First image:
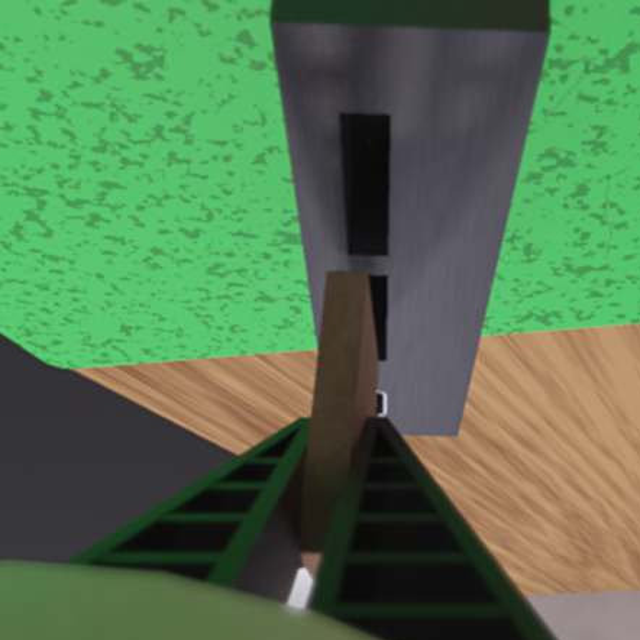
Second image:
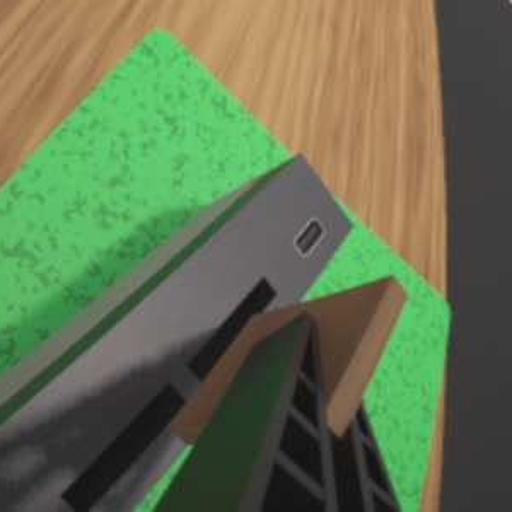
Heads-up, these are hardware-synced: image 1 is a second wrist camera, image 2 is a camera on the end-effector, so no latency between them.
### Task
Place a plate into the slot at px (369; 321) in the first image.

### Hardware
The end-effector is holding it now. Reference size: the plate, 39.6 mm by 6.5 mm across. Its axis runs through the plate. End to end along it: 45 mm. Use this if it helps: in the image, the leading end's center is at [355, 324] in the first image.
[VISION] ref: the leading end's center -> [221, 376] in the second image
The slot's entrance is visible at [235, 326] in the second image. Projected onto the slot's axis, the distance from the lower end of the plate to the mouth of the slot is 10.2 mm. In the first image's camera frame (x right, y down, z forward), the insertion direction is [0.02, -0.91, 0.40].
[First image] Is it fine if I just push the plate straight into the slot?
No. Tilt the plate's tail end 2 deg right, pivoting on its leading end. Roll it 3 deg clockwise, as seen from its tail end. Move the plate 2.5 mm right and 20.7 mm away from the camera. Then guide it straight in.
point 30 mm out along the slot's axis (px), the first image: [363, 467]
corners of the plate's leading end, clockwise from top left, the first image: [326, 269], [367, 271], [379, 368], [346, 366]
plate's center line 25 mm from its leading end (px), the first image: [342, 460]
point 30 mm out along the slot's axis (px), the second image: [313, 301]
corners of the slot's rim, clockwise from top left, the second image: [263, 275], [277, 293], [202, 384], [185, 364]
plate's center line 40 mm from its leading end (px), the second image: [352, 353]
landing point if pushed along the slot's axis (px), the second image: [197, 381]
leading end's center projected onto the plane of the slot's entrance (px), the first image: [358, 272]

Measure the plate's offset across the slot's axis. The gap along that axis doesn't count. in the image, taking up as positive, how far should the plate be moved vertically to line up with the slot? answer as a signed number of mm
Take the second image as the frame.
+11.8 mm

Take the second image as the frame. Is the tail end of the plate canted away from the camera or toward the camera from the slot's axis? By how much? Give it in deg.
away, 1 deg

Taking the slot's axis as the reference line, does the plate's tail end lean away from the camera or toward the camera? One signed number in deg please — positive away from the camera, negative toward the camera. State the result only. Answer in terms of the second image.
1
